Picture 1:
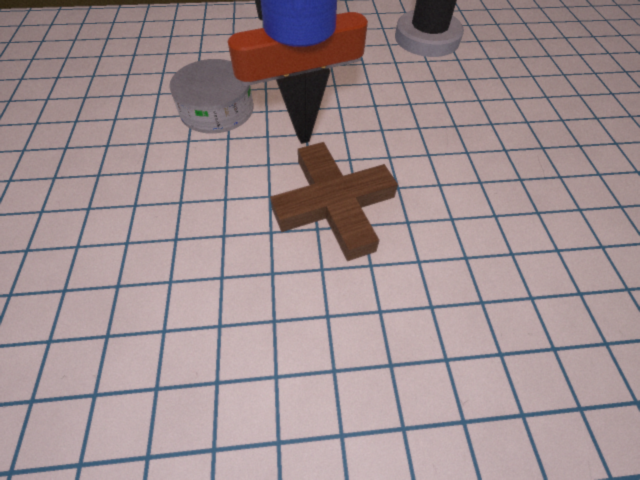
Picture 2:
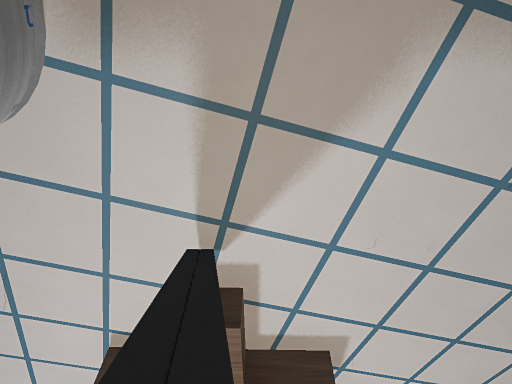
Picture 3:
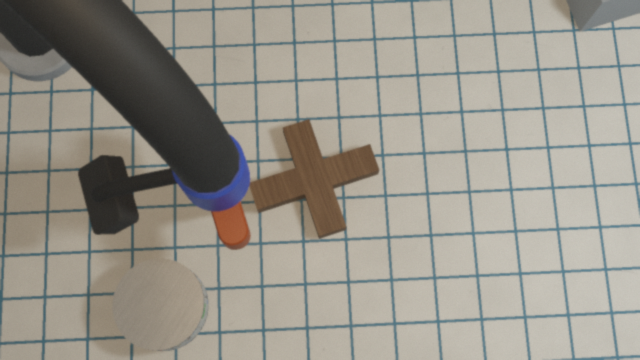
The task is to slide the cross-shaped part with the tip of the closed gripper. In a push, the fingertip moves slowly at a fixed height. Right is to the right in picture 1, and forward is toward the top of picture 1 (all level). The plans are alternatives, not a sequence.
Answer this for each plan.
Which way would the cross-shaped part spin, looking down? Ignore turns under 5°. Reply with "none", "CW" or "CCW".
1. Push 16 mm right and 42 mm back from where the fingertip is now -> none
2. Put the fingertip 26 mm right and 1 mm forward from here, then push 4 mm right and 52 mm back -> CCW
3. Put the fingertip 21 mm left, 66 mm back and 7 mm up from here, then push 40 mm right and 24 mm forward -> CW
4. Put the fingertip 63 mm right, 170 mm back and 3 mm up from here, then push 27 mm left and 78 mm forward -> none
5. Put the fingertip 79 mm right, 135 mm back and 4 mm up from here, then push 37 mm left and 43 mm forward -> CW
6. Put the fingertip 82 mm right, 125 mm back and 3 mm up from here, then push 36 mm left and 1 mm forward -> CW
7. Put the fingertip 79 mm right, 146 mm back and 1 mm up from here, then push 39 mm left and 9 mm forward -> CW
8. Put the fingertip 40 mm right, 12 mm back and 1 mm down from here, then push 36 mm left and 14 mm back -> CCW
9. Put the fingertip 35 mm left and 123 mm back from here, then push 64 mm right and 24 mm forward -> CCW
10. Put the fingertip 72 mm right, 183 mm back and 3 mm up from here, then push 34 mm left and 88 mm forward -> none
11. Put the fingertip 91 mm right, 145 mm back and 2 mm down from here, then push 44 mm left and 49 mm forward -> CW
